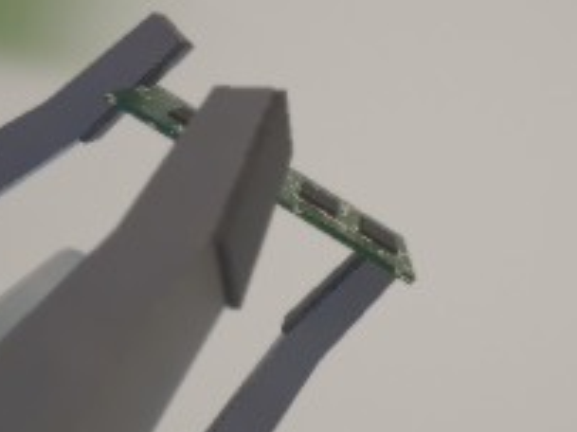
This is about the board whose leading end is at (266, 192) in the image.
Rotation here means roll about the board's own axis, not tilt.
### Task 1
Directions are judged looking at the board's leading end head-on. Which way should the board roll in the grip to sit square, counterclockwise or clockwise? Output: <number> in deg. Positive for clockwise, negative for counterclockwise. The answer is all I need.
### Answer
14
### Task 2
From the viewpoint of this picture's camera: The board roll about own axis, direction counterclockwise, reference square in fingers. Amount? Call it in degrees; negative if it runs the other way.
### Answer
14
